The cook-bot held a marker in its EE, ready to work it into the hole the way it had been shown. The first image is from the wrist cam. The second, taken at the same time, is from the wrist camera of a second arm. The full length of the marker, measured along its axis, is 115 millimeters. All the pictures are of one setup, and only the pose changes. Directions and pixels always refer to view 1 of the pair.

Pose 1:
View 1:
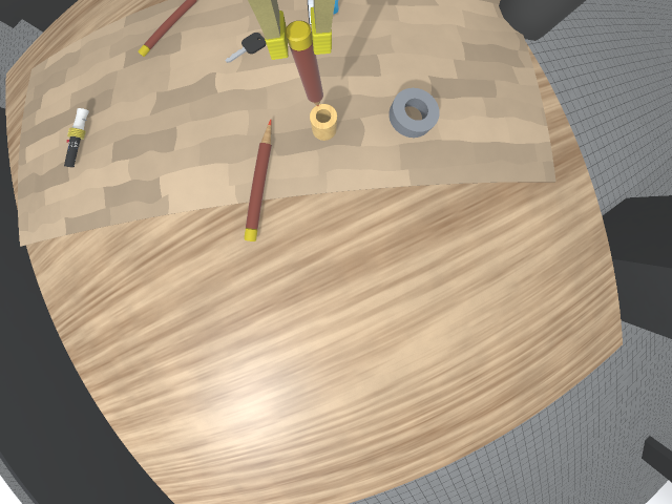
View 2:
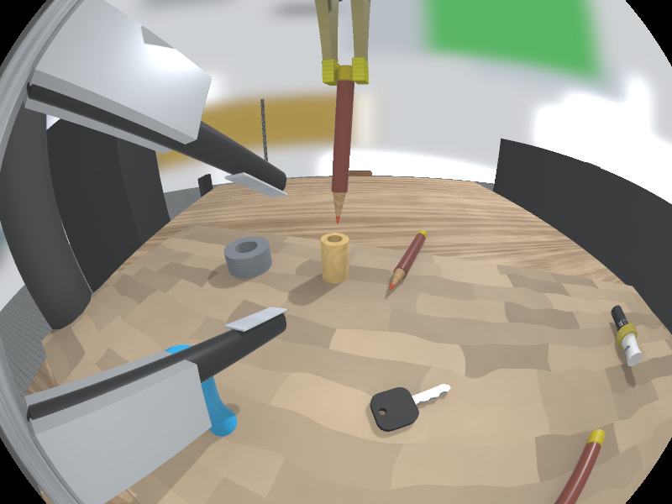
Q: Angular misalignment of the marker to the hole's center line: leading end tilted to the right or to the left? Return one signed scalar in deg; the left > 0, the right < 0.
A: -3
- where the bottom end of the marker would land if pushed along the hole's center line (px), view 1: [318, 112]

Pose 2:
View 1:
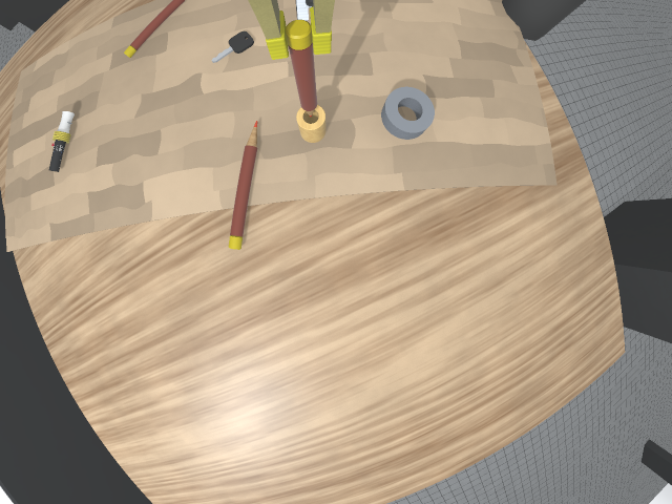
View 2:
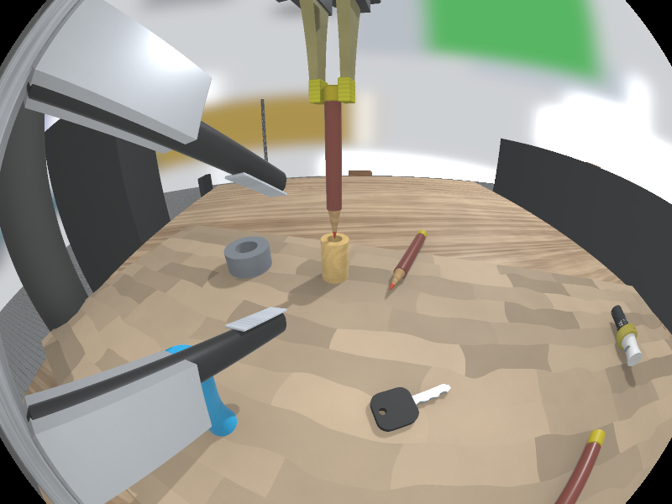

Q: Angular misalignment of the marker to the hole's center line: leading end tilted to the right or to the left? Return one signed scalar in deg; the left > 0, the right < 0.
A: 0
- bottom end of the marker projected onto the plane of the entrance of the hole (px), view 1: [310, 116]

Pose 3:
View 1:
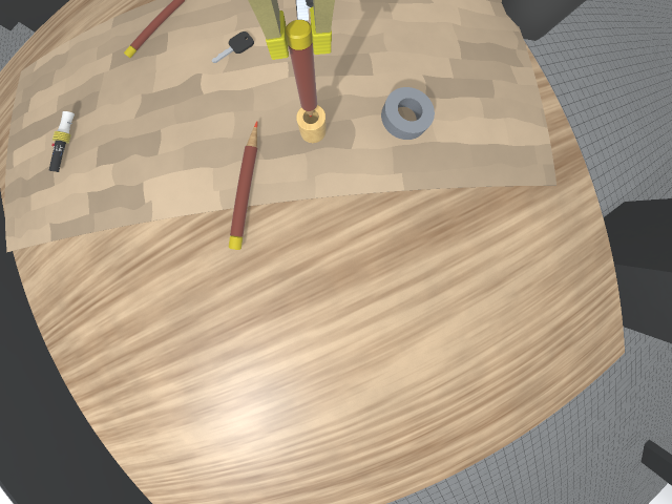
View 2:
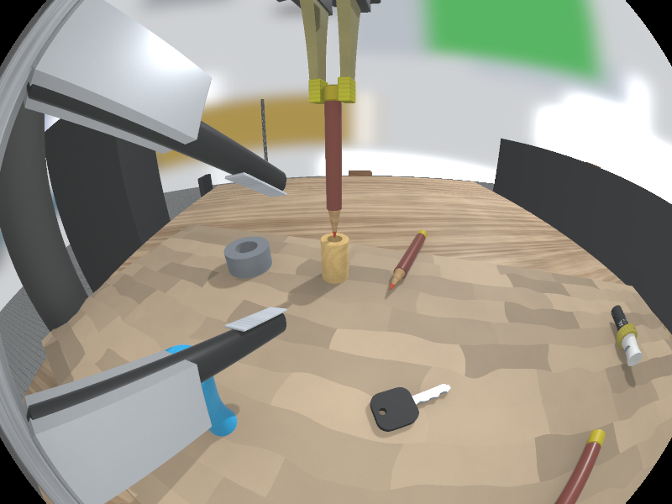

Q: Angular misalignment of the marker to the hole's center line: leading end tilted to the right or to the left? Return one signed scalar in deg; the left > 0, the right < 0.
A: 0
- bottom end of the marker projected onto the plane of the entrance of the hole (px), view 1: [310, 116]

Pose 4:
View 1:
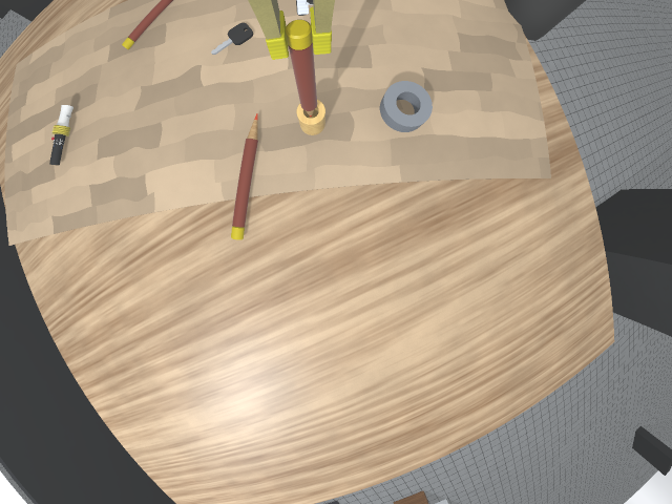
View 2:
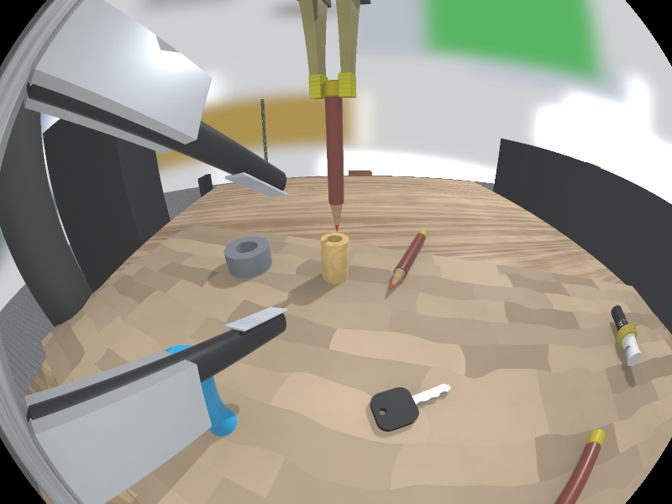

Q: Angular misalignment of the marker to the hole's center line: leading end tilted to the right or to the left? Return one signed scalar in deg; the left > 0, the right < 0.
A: 0
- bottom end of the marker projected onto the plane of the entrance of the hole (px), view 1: [311, 117]

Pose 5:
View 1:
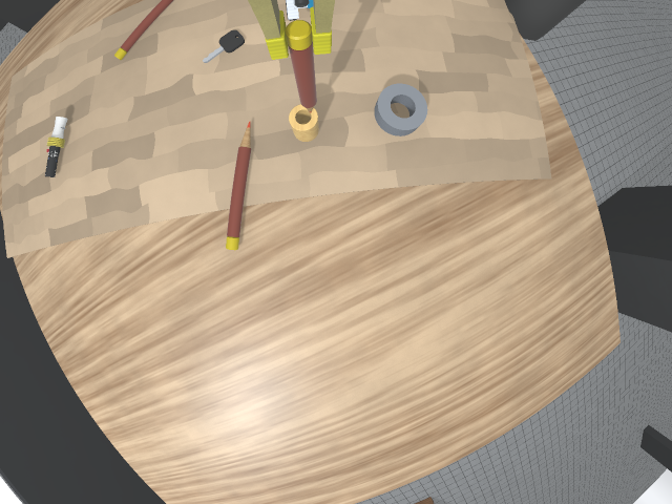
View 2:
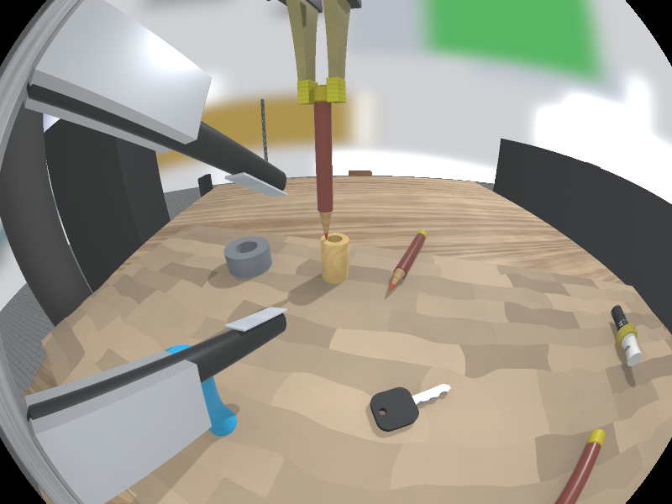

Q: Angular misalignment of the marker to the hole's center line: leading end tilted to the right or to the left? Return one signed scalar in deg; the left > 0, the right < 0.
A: 0
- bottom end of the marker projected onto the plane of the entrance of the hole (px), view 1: [310, 112]
